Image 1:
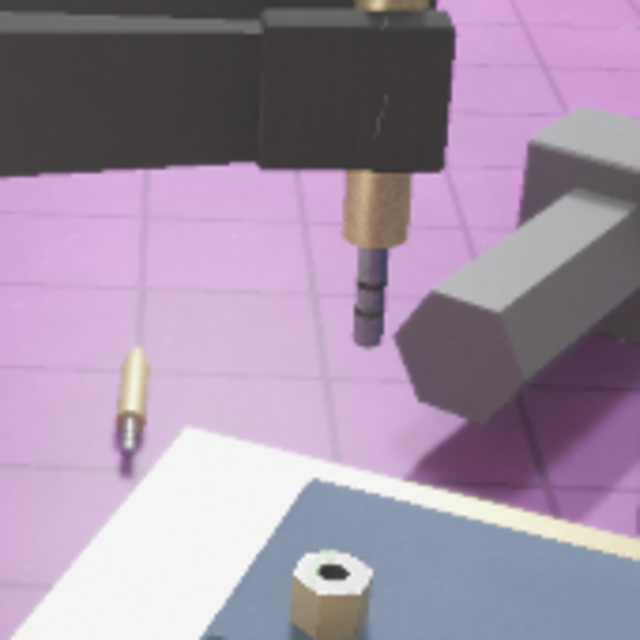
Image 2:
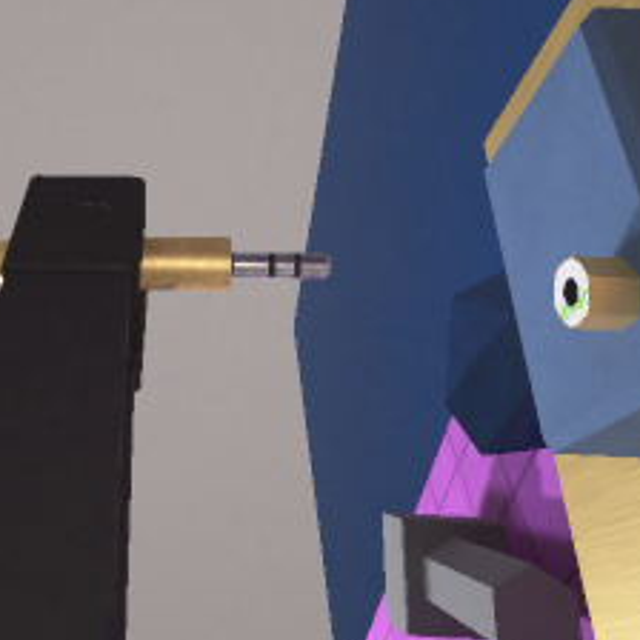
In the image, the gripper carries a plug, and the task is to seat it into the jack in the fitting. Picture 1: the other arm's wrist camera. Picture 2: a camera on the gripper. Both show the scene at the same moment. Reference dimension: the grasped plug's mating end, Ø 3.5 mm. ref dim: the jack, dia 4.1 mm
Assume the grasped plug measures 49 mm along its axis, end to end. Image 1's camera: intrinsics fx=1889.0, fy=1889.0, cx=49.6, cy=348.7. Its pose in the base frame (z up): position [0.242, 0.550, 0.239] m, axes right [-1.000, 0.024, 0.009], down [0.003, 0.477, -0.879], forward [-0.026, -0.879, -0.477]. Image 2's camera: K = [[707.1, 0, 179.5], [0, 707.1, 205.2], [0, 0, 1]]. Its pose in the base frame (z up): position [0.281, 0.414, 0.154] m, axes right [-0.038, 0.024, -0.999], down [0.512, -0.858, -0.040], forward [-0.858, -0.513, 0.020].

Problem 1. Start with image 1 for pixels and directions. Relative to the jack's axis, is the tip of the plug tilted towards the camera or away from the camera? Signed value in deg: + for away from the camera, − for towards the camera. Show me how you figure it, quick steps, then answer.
If it were straight, the plug would be seen about 62° from end-on
It's seen about 63° from end-on
Its back end leans 63 - 62 = 1° away from the camera, so its tip points towards the camera
=> -1
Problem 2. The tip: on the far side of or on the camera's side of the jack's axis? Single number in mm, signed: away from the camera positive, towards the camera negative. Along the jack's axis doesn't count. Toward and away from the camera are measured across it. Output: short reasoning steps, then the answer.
Image 1: tip at (367, 344), jack at (333, 573)
Image 2: tip at (329, 266), jack at (571, 292)
Let g be the gap along the axis, d the offset away from image 1's camera, and s the offset to the right in image 1
s ≈ 1.4 mm
In image 1 it looks 26.9 mm out along the axis: 0.82 g + 0.57 d = 26.9
In image 2 it looks -2.2 mm across the axis (down is positive): 0.66 d - 0.75 s = -2.2
Solving: g = 34.0 mm, d = -1.7 mm
=> -1.7
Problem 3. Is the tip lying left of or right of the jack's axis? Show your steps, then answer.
Tip at (367, 344), jack at (333, 573)
Gap along the axis ≈ 34.0 mm
Pushed straight in, it lands at (343, 582)
Its miss has a component of 10.9 px right
Scale that way ≈ 8.04 px/mm
Offset = 10.9 / 8.04 = 1.4 mm
=> Right
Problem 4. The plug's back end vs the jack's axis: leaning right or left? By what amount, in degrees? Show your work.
Tip at (367, 344)
20 mm back along its center line: (378, 186)
If it were straight, that would be at (383, 187)
The difference has a component of 5.1 px left
At about 9.05 px/mm, that's 5.1 / 9.05 = 0.6 mm
Its back end leans asin(0.6 / 20) = 2° that way, so its tip points right
=> 2° left
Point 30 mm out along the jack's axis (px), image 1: (353, 365)
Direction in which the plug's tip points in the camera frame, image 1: [0.02, 0.88, 0.47]
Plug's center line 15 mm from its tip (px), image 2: (222, 264)
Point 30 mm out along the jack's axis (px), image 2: (356, 283)
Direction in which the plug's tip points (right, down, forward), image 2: [1.00, 0.02, 0.00]
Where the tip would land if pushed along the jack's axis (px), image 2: (572, 276)
